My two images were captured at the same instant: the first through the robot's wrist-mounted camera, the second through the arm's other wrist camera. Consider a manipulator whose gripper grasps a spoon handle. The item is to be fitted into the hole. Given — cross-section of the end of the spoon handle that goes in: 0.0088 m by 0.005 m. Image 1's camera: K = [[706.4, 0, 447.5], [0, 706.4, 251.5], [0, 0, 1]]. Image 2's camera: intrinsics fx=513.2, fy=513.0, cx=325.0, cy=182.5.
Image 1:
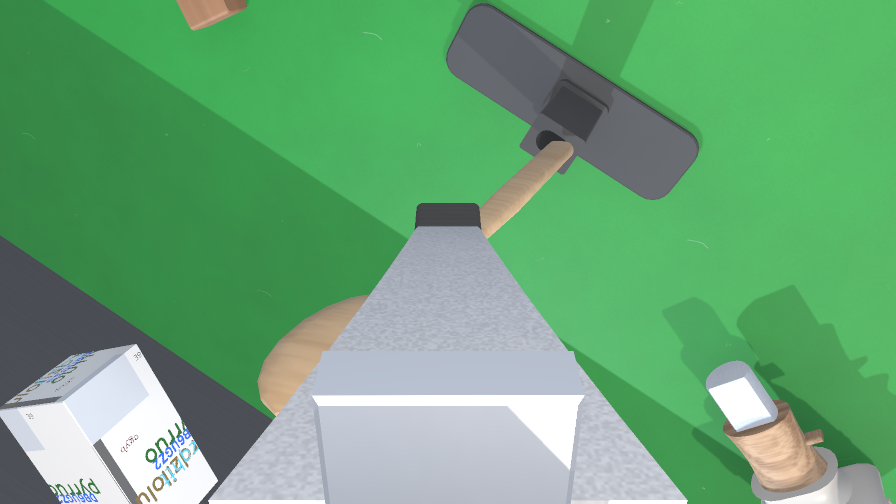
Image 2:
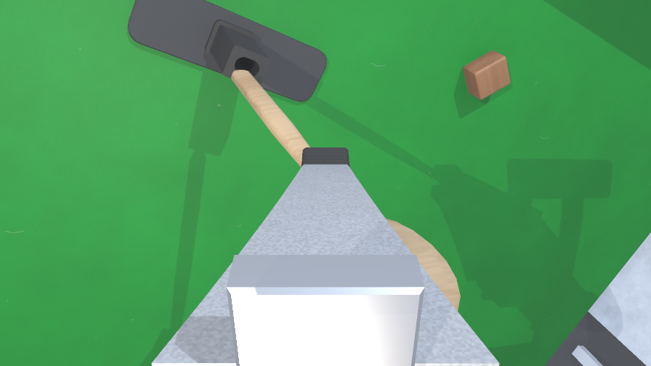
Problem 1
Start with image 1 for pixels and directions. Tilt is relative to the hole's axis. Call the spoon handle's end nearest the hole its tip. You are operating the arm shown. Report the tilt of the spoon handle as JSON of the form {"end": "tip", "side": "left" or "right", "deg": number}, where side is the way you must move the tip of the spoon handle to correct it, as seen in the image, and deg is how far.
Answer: {"end": "tip", "side": "left", "deg": 4}
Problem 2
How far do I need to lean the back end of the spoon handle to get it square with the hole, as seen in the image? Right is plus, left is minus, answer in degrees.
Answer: 4°
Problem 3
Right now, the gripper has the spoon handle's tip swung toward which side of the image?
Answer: Right
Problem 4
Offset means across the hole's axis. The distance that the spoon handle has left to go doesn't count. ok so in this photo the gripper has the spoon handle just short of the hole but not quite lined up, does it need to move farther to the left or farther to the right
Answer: farther to the left
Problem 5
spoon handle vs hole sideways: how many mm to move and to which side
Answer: 4.8 mm, left
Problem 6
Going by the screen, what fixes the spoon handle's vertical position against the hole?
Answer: Bring it lower
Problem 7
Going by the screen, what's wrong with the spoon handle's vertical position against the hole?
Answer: It's high
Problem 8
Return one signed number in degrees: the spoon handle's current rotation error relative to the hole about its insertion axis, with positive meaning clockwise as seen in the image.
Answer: -27
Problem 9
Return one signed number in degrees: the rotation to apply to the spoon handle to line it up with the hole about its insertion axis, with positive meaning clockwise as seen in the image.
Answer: 27
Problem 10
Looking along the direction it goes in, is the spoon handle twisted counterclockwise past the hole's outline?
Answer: Yes.
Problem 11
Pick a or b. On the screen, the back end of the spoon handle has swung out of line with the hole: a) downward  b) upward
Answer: b
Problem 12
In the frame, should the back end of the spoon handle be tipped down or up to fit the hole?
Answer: down
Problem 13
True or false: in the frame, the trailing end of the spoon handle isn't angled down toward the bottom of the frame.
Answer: True
